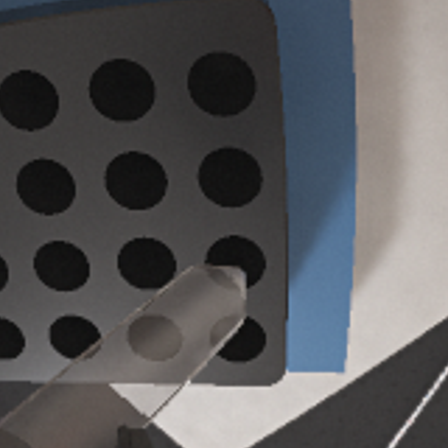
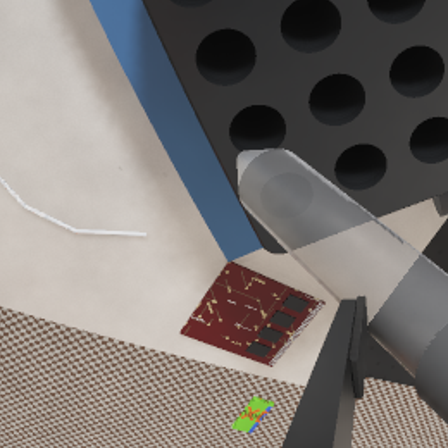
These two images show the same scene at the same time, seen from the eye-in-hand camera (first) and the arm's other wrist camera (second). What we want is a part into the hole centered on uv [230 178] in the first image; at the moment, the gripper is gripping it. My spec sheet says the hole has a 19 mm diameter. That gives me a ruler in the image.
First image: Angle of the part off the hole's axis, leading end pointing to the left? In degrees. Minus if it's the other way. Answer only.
-22

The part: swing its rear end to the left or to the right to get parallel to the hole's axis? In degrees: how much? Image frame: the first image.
Right, 22°

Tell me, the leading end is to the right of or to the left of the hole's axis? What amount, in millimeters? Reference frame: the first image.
Right, 3 mm

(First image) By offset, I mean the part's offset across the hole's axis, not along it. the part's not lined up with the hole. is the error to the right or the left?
to the right

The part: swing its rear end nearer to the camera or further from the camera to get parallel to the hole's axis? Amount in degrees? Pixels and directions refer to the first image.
Further, 3°

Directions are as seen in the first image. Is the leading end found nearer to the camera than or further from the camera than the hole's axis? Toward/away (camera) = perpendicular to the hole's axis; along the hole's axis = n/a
Further

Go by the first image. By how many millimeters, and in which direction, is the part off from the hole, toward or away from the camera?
12 mm away from the camera
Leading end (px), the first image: x=236, y=275
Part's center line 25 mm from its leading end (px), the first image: x=193, y=316
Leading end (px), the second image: x=244, y=158
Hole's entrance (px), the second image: x=257, y=130
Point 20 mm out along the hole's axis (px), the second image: x=262, y=159
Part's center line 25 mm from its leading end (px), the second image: x=287, y=197
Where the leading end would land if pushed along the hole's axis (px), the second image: x=239, y=102
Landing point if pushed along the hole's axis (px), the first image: x=238, y=215
